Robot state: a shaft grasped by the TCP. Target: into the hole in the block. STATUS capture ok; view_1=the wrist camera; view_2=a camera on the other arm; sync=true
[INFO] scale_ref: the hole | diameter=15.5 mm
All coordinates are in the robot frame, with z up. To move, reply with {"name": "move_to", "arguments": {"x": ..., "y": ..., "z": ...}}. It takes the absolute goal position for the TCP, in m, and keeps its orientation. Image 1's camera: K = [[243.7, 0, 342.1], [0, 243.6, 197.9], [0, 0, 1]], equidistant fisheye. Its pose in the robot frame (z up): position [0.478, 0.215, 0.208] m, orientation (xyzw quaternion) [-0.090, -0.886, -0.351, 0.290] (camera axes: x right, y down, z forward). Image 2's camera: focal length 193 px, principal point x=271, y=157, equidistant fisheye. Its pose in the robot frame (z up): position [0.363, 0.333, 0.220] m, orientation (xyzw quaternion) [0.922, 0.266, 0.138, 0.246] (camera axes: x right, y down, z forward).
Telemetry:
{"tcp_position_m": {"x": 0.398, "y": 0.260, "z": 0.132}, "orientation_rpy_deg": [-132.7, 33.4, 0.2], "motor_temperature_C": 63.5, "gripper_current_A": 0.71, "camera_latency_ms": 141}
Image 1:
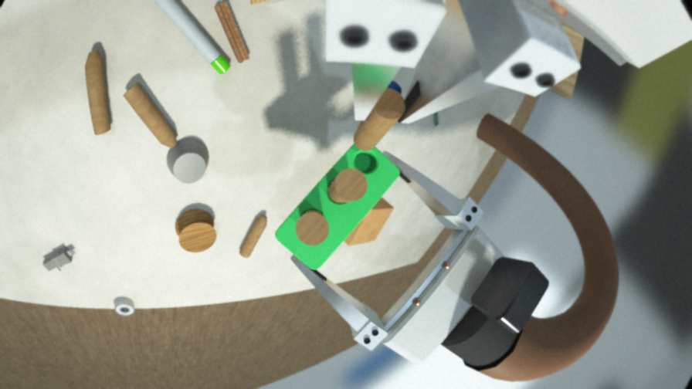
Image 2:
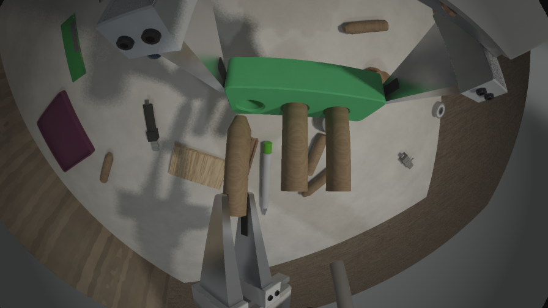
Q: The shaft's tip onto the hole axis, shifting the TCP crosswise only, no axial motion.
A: {"name": "move_to", "arguments": {"x": 0.400, "y": 0.268, "z": 0.140}}

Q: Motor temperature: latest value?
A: 63.5 C

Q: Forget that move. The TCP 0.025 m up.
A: {"name": "move_to", "arguments": {"x": 0.398, "y": 0.260, "z": 0.157}}
